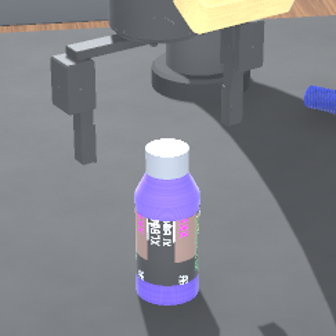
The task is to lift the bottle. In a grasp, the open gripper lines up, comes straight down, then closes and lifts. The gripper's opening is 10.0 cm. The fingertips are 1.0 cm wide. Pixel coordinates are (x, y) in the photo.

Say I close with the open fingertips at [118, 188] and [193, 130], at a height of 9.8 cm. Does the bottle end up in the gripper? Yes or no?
Yes
